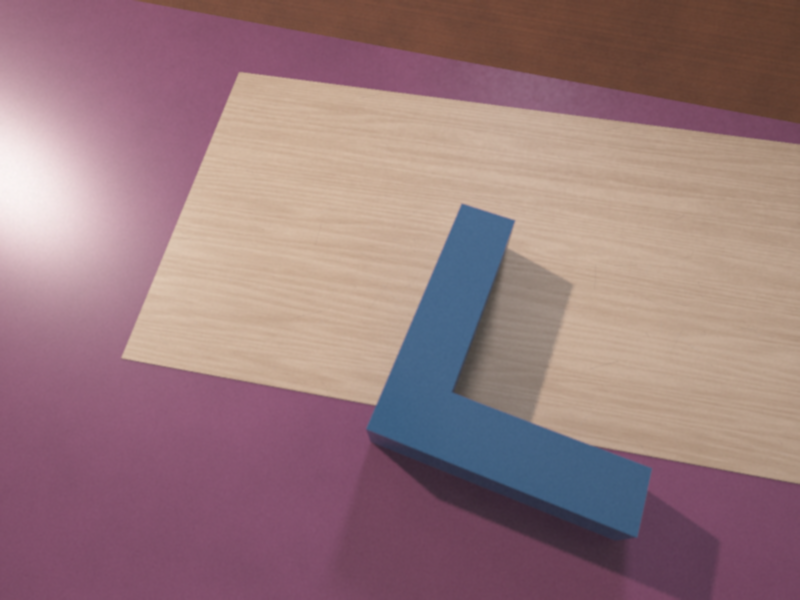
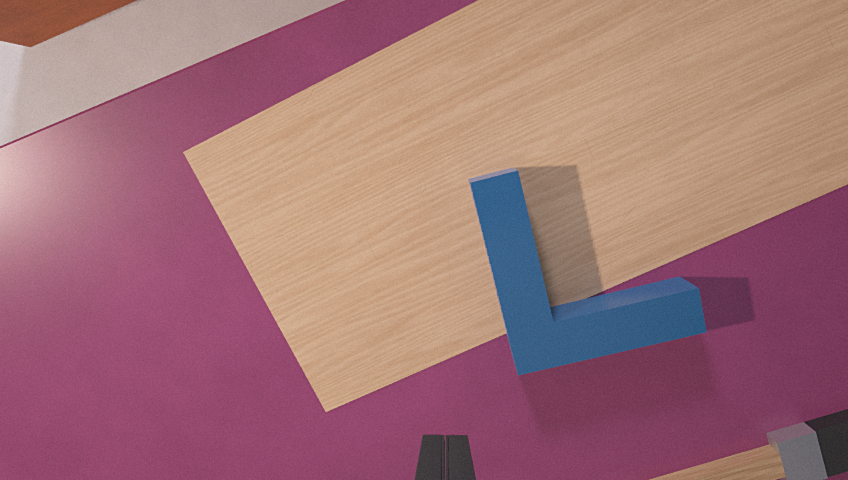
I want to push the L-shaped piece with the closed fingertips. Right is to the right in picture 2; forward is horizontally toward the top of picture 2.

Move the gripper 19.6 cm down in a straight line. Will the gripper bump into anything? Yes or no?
No
